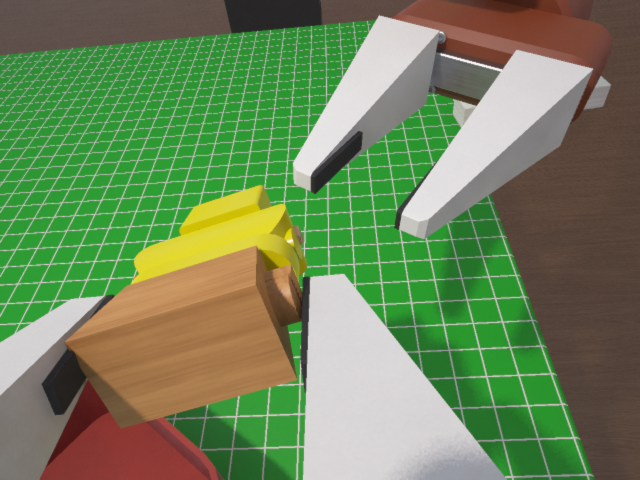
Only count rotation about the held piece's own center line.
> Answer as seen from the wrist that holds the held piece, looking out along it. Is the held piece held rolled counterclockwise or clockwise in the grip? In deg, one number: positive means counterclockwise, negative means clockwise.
13
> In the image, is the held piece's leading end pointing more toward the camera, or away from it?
Away
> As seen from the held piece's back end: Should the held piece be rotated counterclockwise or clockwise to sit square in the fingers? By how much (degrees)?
Clockwise, 13 degrees
